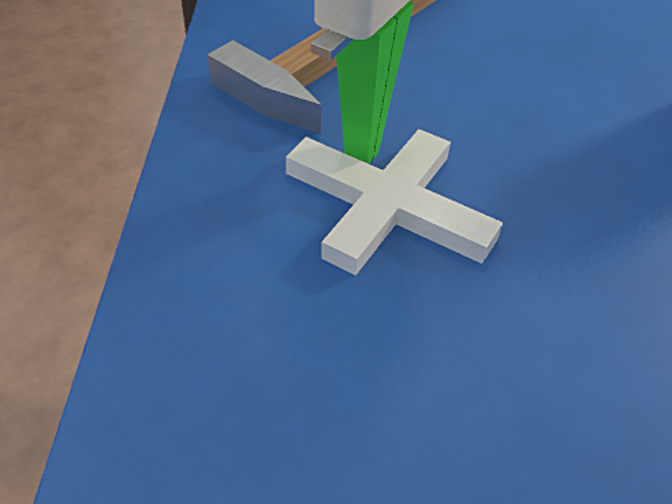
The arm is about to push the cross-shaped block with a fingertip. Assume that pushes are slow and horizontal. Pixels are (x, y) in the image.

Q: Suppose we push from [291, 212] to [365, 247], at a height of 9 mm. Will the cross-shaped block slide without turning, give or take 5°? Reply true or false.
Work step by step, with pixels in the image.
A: In the image, it goes mostly right.
The center of mass is at [389, 197].
The push's line passes below the center of mass.
Pushing right, below the center of mass, turns it counterclockwise.
Answer: false
